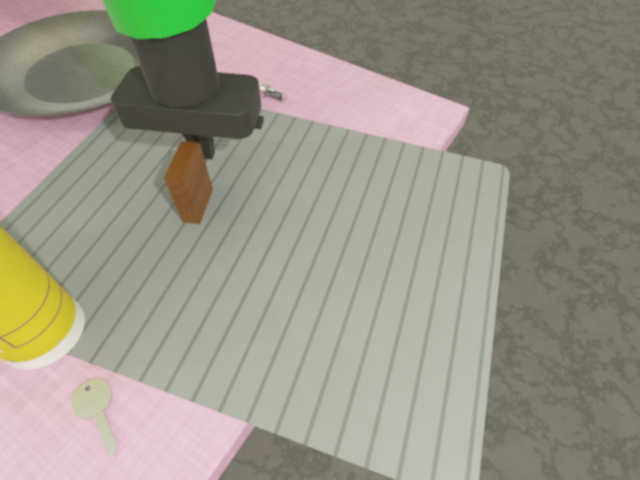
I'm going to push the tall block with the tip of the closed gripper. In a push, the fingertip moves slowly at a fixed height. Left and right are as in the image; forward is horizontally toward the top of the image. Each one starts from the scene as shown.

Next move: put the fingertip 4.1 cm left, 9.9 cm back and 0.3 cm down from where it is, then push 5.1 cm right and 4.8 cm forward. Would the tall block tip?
No

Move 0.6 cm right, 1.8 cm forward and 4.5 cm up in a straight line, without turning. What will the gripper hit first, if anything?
Nothing

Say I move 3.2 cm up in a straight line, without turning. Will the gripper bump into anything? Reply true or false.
false
